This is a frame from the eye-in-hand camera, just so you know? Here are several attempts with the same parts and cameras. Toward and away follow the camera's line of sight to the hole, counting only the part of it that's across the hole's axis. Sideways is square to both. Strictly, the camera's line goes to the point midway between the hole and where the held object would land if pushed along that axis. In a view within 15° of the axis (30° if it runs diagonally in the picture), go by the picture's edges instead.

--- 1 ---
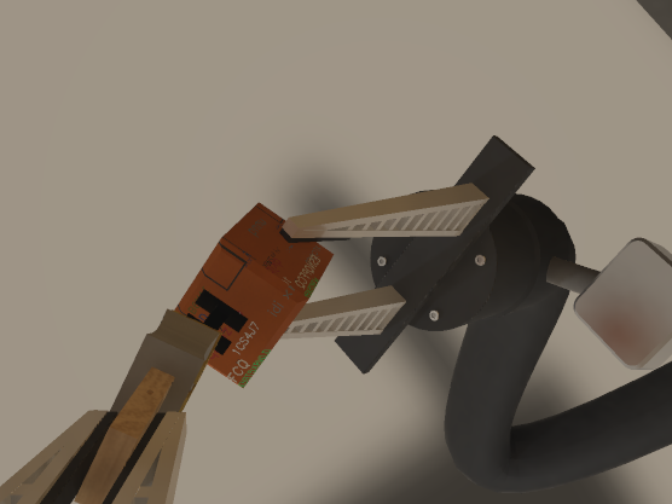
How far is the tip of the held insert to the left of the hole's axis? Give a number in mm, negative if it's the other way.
2

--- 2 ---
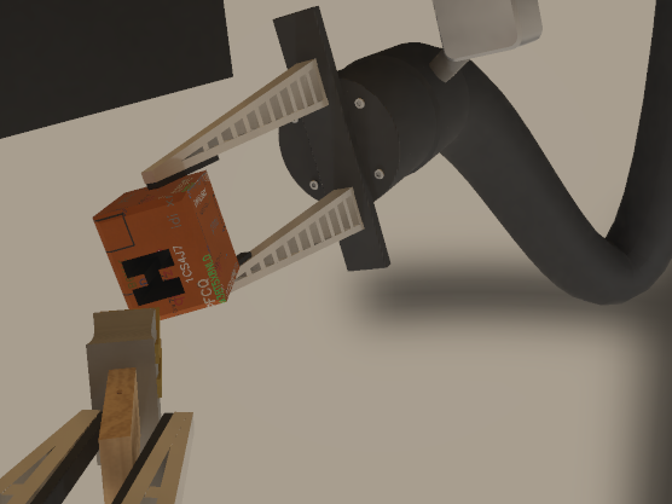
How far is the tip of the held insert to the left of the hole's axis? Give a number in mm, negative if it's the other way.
-1
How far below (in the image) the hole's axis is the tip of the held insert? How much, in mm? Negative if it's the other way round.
4

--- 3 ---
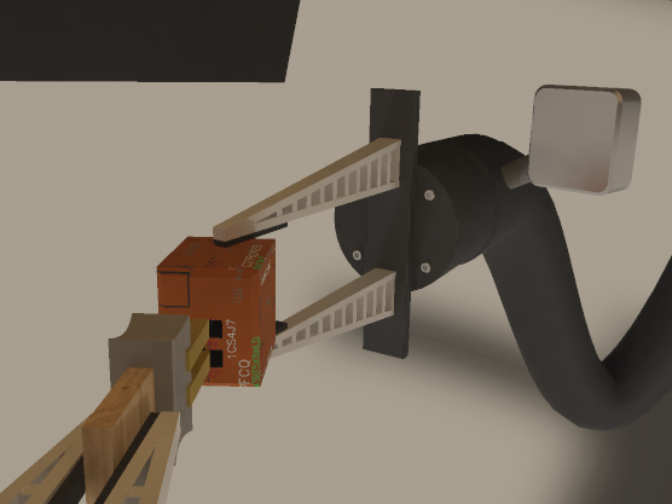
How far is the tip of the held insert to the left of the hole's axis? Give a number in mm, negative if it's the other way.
-1
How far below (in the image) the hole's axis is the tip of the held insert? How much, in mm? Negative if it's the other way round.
-7

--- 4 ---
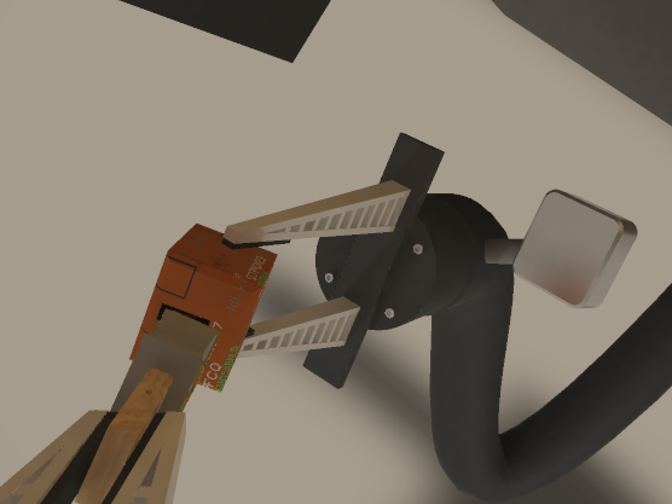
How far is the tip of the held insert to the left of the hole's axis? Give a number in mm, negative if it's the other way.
-8
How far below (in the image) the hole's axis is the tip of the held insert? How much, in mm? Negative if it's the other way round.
-6

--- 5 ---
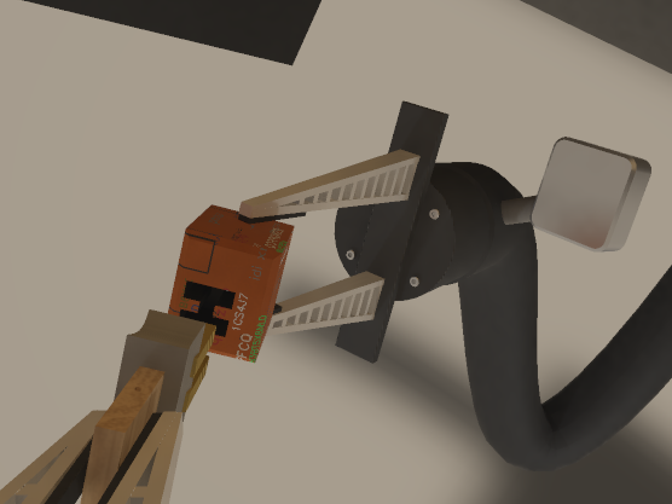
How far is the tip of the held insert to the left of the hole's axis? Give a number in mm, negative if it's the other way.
0
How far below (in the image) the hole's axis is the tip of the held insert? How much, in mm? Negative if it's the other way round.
0

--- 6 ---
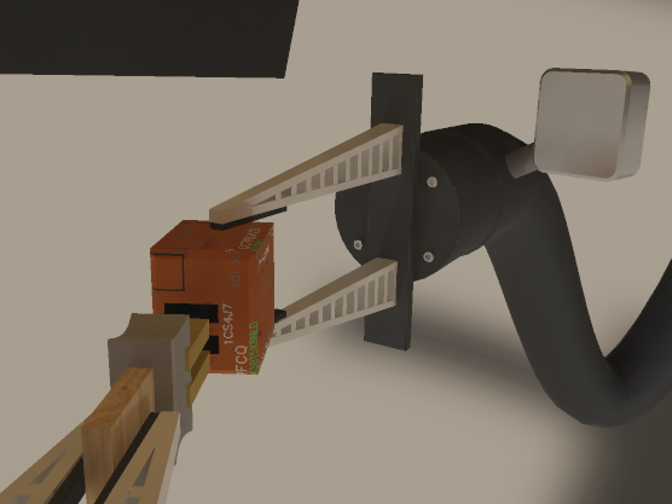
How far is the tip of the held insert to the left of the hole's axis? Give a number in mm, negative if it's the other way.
0
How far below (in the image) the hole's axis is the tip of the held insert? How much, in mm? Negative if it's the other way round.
0

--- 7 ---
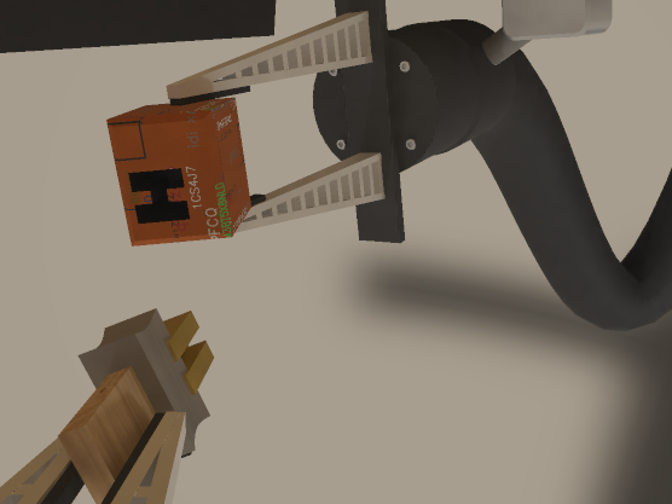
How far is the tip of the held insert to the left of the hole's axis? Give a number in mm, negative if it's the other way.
-8
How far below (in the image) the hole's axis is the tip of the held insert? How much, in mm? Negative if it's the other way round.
33

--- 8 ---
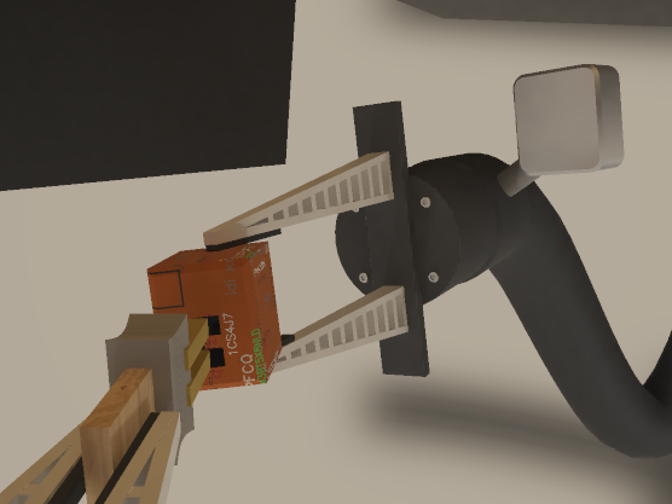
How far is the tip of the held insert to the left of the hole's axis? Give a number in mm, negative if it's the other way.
1
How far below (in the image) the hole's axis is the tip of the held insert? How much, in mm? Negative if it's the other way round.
-3
